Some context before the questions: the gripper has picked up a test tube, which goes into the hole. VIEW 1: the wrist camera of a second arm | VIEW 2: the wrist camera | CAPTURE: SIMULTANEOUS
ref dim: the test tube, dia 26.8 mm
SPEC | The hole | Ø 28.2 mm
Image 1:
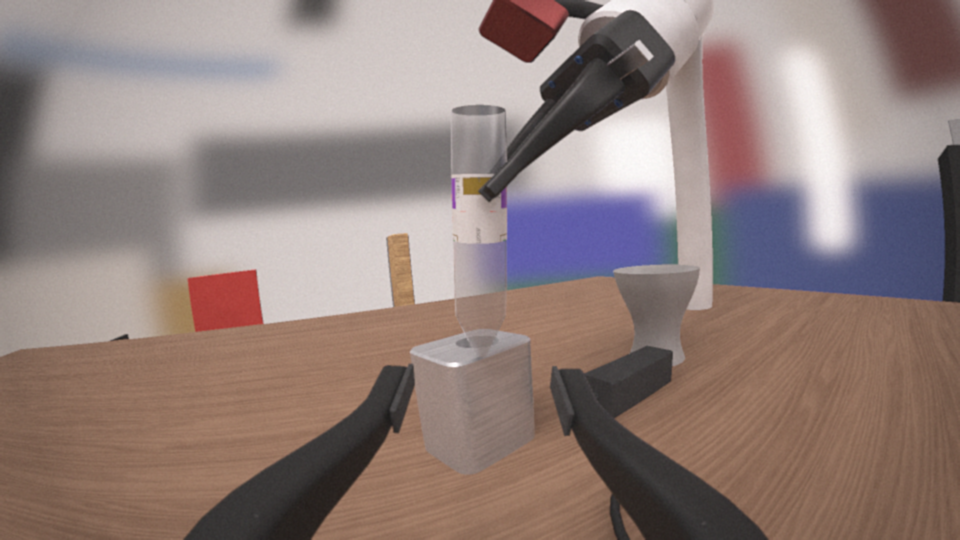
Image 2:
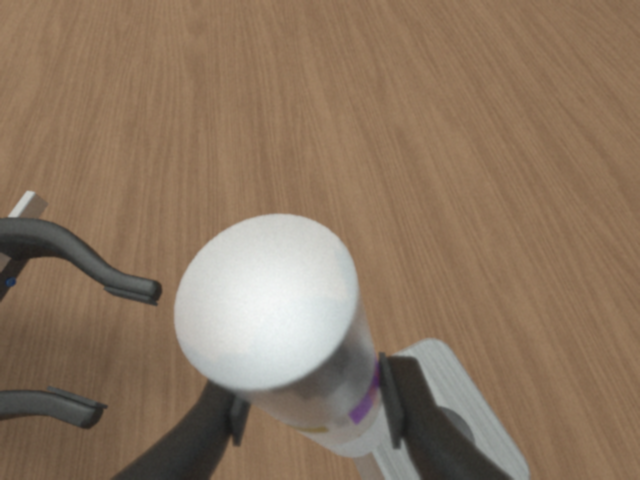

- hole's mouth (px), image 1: (477, 341)
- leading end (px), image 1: (481, 354)
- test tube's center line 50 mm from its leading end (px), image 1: (480, 265)
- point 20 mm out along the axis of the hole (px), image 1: (474, 311)
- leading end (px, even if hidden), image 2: (357, 424)
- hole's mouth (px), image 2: (440, 443)
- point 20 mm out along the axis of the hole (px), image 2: (454, 435)
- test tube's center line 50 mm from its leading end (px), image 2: (340, 399)
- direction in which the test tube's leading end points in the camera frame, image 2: [0.18, 0.52, 0.83]
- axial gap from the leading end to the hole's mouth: 2 mm
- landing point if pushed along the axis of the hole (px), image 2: (357, 425)
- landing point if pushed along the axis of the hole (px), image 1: (481, 357)

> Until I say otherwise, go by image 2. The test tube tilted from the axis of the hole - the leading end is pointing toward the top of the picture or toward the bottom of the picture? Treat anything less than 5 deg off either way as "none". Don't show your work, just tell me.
none

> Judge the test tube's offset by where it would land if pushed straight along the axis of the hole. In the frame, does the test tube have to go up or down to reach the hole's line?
It has to go down in the frame.

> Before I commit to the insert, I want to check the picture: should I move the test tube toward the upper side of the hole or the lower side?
Move it toward the lower side in the picture.

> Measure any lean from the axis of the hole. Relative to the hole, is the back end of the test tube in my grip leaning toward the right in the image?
No

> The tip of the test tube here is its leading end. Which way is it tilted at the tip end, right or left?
right

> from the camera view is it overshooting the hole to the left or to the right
to the left

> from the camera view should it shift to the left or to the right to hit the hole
to the right

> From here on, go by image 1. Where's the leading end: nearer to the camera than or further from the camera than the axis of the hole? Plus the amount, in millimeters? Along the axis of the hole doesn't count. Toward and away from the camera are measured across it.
nearer, 33 mm
